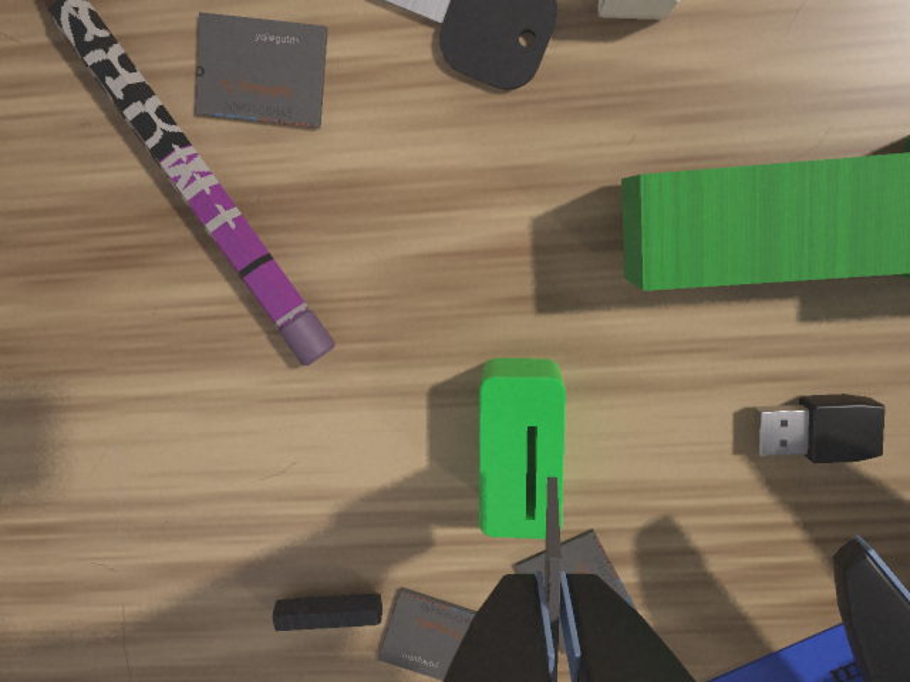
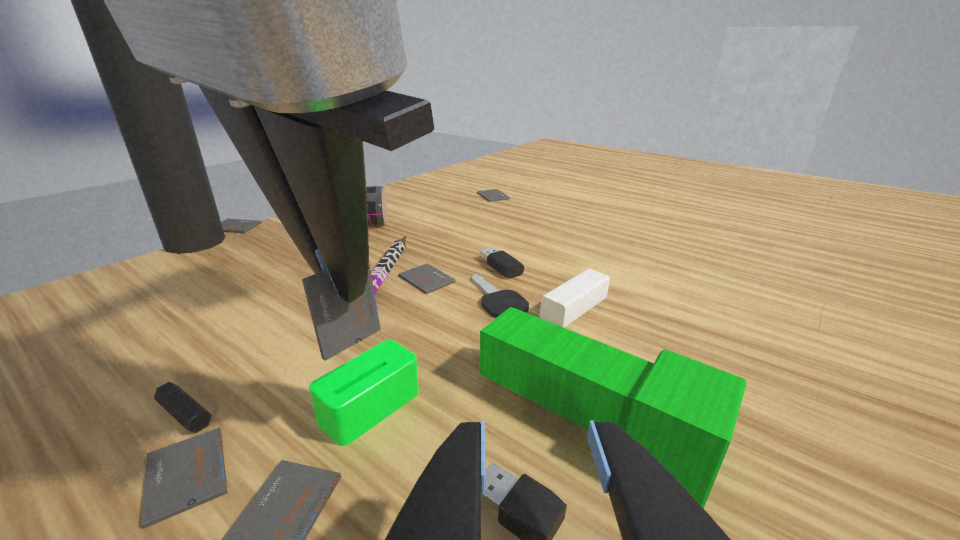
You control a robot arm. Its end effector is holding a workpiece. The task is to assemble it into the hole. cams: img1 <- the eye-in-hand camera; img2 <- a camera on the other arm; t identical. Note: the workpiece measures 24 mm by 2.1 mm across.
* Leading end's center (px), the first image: [550, 528]
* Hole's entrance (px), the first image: [531, 473]
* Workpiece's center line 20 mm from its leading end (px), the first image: [551, 581]
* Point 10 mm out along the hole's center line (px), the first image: [532, 491]
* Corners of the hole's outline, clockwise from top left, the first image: [527, 426], [537, 426], [535, 520], [525, 519]
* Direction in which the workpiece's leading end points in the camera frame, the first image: [0.12, -0.22, 0.97]
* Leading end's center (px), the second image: [352, 343]
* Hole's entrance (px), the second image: [361, 376]
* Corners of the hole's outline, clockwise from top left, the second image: [333, 391], [384, 360], [387, 363], [336, 394]
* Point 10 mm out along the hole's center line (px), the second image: [358, 357]
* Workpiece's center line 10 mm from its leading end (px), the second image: [348, 321]
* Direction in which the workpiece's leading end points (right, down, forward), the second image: [0.04, 0.89, 0.45]
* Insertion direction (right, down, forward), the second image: [-0.01, 0.89, 0.46]
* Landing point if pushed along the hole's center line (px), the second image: [359, 385]
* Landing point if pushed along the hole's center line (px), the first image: [545, 488]
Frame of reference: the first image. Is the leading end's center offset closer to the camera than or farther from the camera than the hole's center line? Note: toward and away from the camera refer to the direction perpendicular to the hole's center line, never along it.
Farther
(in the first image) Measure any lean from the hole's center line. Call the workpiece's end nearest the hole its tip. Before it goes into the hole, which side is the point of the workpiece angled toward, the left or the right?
It's angled toward the right.
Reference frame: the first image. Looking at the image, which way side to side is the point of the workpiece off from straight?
Right
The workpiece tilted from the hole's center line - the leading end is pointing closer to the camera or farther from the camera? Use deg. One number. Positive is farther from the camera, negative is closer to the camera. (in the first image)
-1
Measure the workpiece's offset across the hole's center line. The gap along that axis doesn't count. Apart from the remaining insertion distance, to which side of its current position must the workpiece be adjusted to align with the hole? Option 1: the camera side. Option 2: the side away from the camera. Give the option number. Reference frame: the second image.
2
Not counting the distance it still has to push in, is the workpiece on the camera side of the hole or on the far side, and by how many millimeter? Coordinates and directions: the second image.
On the camera side, 5 mm.
